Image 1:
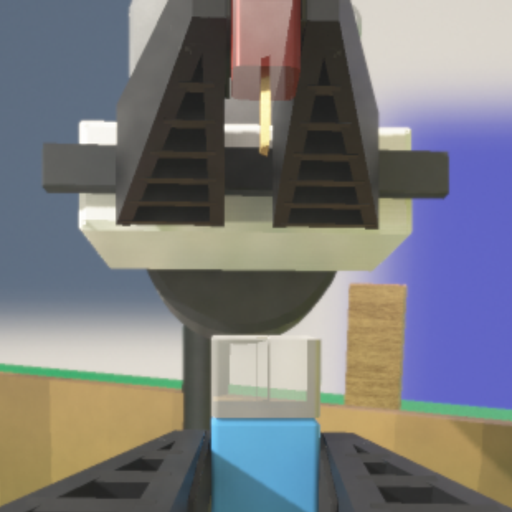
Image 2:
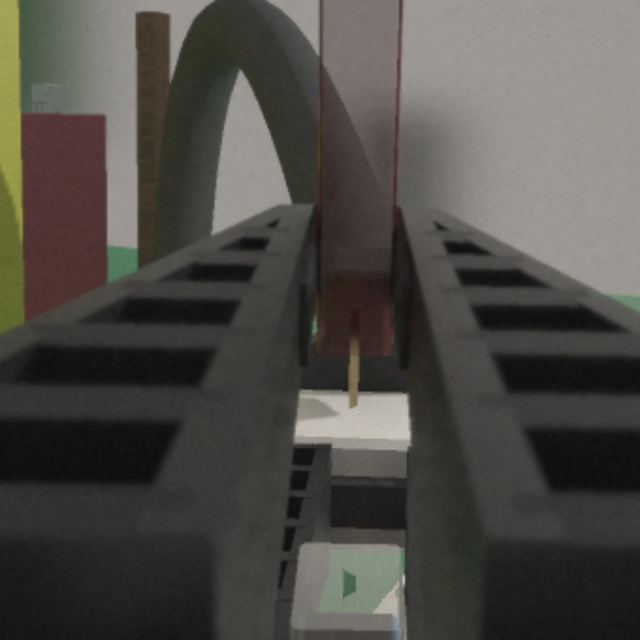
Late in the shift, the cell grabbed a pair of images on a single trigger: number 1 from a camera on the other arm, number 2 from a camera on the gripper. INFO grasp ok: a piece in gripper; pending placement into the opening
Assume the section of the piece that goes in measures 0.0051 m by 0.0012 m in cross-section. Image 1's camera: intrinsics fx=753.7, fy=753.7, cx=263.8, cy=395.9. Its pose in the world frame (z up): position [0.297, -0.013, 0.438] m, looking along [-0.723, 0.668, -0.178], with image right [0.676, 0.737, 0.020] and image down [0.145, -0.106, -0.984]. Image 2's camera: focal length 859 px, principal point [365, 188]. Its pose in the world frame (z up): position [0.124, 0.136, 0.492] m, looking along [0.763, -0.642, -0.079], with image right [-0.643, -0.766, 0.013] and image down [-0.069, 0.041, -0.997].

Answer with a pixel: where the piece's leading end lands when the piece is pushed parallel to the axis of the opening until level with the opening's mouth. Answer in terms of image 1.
[263, 337]
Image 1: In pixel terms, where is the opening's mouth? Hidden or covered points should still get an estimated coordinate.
[263, 337]
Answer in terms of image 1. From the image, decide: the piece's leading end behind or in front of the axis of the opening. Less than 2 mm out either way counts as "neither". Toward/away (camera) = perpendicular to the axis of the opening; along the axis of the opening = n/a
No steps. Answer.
neither
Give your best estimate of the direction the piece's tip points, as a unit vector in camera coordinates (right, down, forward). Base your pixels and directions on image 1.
[0.00, 1.00, -0.03]
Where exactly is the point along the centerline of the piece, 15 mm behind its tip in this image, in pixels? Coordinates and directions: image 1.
[264, 48]
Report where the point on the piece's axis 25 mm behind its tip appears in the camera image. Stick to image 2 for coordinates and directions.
[356, 227]
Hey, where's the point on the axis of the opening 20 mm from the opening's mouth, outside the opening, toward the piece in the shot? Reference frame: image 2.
[352, 449]
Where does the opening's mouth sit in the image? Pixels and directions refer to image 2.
[349, 583]
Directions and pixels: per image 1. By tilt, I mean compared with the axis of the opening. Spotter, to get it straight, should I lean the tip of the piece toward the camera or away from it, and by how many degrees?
Away from the camera, 8°
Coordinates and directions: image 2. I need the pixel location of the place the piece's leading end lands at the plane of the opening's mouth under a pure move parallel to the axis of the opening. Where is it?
[349, 583]
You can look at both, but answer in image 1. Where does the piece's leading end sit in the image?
[264, 150]
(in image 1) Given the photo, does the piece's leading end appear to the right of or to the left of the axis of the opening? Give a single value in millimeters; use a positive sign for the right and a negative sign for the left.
0.0
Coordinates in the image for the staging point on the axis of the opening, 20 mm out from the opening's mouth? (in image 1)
[264, 199]
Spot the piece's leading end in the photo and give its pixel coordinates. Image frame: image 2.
[353, 400]
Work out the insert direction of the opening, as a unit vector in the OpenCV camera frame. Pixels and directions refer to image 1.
[-0.01, 0.99, 0.11]
